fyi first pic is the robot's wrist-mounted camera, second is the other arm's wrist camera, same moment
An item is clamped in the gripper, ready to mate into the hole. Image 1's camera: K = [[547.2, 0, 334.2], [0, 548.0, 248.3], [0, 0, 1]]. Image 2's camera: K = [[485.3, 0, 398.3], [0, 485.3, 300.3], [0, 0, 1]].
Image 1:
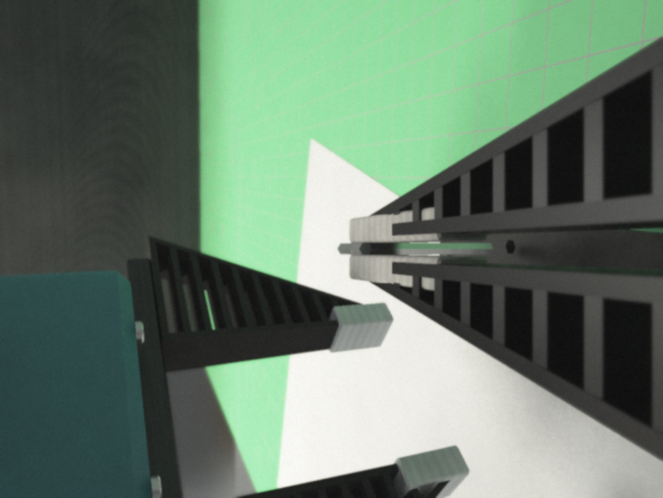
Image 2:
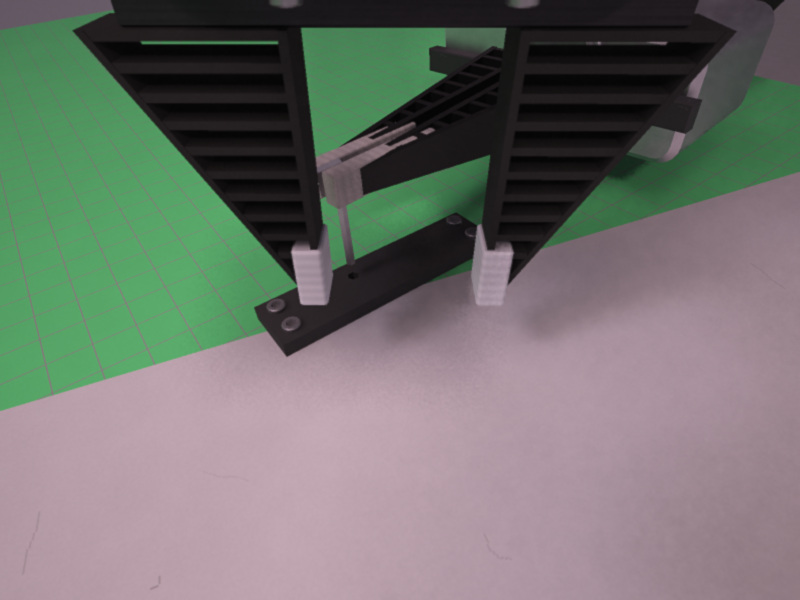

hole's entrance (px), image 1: (510, 246)
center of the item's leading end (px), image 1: (489, 248)
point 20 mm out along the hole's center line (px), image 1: (440, 248)
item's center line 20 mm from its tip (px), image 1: (417, 248)
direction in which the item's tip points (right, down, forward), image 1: [0.94, 0.00, 0.35]
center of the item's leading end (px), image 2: (350, 262)
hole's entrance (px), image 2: (353, 275)
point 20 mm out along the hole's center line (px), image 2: (345, 224)
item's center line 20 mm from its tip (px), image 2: (342, 208)
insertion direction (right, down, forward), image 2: [0.05, 0.73, 0.68]
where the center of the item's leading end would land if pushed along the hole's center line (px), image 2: (352, 276)
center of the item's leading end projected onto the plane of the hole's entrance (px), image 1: (509, 248)
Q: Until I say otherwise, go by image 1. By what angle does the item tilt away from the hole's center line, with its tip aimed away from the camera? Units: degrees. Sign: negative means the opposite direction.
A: 0
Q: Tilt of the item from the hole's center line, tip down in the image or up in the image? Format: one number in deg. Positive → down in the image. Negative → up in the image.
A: 1
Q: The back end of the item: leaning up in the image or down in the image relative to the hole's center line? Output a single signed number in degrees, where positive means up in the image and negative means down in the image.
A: 1
